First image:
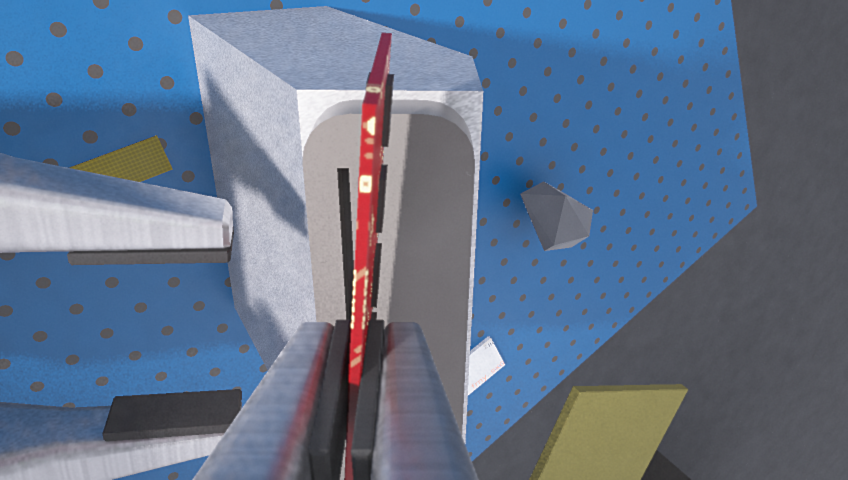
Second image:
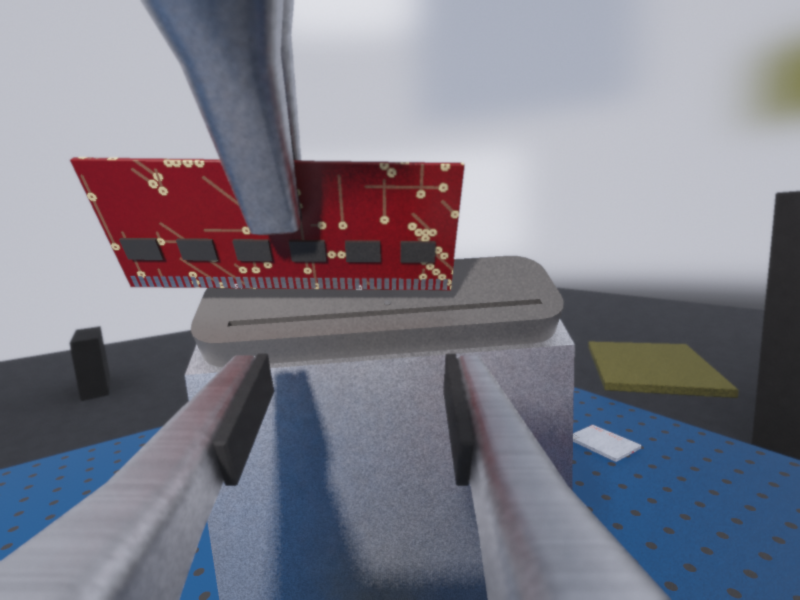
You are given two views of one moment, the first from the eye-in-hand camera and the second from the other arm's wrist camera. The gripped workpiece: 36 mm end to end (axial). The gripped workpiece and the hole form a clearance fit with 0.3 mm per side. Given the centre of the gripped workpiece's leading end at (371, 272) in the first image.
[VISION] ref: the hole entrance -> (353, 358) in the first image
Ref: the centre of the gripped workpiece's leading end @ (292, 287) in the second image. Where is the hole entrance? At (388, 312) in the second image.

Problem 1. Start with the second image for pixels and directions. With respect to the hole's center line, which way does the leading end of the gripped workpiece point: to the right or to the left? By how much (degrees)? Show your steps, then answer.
Leading end at (292, 287)
10 mm back along its center line: (286, 257)
If it were straight, that would be at (285, 257)
The difference has a component of 1.2 px to the right
At about 3.92 px/mm, that's 1.2 / 3.92 = 0.3 mm
Its back end leans asin(0.3 / 10) = 2° that way, so its leading end points to the left
=> 2° left

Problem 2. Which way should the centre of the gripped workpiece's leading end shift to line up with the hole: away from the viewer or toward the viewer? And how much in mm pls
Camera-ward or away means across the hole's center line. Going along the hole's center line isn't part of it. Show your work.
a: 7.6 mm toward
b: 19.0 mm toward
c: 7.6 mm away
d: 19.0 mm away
The second image: leading end at (292, 287), hole at (388, 312)
The first image: leading end at (371, 272), hole at (353, 358)
Let g be the gap along the axis, d the offset away from the second image's camera, and s the offset to the right in the second image
s ≈ -25.4 mm
In the second image it looks 7.9 mm out along the axis: 0.75 g + 0.65 d + 0.09 s = 7.9
In the first image it looks 0.8 mm across the axis (right is positive): 0.97 d + 0.26 s = 0.8
Solving: g = 7.0 mm, d = 7.6 mm
=> a

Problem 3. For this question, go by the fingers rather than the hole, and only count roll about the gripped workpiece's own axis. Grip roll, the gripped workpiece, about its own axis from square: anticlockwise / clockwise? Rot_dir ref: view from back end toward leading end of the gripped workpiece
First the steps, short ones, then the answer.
Across its leading end, its midline runs from (139, 286) to (442, 289)
Square in the fingers, that would run from (133, 295) to (441, 280)
So it's rolled about 5° clockwise
=> Clockwise

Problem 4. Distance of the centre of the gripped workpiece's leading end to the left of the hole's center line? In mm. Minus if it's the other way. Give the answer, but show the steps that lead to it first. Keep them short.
Leading end at (292, 287), hole at (388, 312)
Gap along the axis ≈ 7.0 mm
Pushed straight in, it lands at (296, 306)
Its miss has a component of 90.3 px to the left
Scale that way ≈ 3.55 px/mm
Offset = 90.3 / 3.55 = 25.4 mm
=> 25.4

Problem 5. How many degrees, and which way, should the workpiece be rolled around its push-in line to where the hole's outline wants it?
5° counterclockwise.

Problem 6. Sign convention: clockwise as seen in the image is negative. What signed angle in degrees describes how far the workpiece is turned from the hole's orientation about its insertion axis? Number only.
-5

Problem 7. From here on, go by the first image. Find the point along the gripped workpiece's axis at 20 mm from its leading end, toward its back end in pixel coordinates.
(362, 339)

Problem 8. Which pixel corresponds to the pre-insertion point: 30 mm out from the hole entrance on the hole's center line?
(336, 467)

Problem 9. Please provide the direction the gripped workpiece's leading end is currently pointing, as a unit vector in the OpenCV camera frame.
[0.00, -0.49, 0.87]

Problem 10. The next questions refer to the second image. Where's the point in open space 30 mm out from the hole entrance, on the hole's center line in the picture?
(384, 216)

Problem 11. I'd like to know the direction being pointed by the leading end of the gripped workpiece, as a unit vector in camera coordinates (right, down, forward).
[-0.02, 0.77, 0.63]

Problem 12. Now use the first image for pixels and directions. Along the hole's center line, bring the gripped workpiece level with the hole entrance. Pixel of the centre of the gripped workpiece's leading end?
(374, 254)

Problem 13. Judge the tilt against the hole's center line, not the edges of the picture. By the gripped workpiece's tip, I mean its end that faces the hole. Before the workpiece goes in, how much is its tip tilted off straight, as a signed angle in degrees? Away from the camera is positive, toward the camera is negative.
-2°

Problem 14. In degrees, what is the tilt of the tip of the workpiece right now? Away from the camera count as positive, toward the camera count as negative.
-2°
